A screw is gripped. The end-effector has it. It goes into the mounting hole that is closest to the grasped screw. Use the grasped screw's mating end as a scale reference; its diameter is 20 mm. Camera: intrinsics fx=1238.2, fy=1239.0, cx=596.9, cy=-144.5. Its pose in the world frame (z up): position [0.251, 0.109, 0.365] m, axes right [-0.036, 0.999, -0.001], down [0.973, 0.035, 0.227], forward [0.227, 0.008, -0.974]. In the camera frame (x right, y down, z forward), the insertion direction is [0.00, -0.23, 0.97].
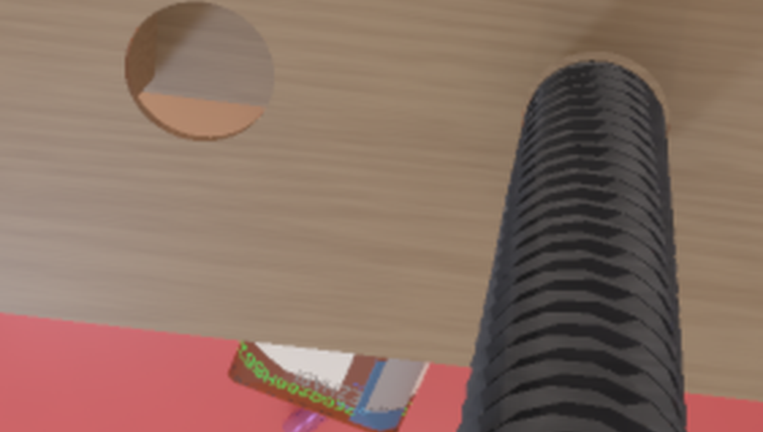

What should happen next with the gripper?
It's lined up and straight, so guide it straight in.

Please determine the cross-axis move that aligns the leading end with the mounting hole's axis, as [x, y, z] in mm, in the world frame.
[0.2, 0.2, 0.0]

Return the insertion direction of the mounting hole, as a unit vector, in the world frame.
[0.00, 0.00, -1.00]

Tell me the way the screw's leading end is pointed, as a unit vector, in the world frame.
[0.03, 0.03, -1.00]
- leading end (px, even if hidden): (594, 124)
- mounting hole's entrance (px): (595, 121)
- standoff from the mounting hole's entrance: 1.6 mm
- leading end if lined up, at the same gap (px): (595, 126)
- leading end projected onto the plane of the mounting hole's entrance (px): (594, 119)
